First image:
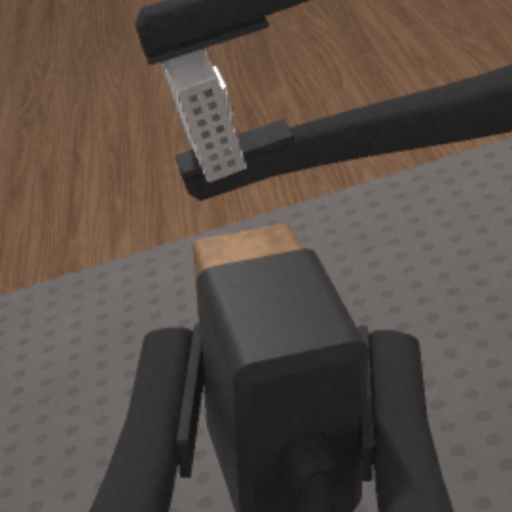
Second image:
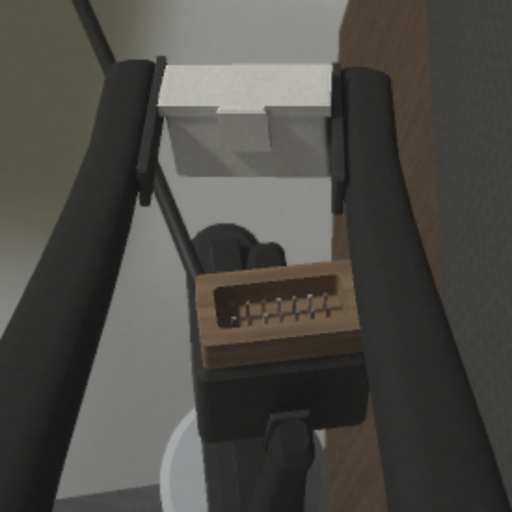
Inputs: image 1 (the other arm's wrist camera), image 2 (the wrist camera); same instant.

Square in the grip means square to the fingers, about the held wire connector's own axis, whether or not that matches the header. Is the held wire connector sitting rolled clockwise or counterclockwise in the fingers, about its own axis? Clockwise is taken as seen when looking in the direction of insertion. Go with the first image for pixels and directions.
Clockwise

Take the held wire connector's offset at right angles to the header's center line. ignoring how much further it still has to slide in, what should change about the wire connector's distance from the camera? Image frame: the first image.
make it farther

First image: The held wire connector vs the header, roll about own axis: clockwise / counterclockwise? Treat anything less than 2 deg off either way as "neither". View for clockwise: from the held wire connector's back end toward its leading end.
Clockwise

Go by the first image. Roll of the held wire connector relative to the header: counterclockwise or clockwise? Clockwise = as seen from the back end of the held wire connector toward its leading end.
Clockwise

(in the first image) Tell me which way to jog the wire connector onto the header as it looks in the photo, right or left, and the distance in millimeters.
Left, 7.8 millimeters

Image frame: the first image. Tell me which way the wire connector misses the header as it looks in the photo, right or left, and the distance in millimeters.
Right, 7.8 millimeters

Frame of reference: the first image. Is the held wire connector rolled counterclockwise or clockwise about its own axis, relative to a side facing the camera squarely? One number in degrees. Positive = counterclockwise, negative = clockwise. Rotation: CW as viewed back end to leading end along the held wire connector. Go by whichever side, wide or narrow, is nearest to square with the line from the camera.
+5

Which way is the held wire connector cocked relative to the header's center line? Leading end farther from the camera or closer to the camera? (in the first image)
Farther

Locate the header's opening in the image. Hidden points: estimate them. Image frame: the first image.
[245, 309]

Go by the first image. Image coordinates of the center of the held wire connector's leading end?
[213, 131]

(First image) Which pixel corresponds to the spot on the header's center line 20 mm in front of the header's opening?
[215, 239]

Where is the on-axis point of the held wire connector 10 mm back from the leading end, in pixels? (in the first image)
[199, 103]

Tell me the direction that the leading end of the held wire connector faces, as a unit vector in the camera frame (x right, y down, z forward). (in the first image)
[0.31, 0.62, -0.72]

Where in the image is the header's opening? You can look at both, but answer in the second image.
[280, 301]

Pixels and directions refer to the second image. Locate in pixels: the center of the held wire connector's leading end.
[255, 157]

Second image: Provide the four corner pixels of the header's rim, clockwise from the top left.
[212, 287], [339, 273], [350, 314], [218, 329]

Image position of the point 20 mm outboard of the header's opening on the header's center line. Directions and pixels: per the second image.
[282, 231]

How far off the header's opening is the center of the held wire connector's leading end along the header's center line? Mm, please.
46.1 mm

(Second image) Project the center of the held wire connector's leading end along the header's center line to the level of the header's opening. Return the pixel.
[253, 333]

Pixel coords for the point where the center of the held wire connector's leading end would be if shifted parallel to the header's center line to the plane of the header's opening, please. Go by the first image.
[281, 272]

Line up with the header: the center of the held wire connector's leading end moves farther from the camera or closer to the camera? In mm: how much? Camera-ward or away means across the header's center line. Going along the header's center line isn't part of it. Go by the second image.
7.2 mm farther

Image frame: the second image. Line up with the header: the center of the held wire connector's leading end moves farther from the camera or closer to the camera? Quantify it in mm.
7.2 mm farther
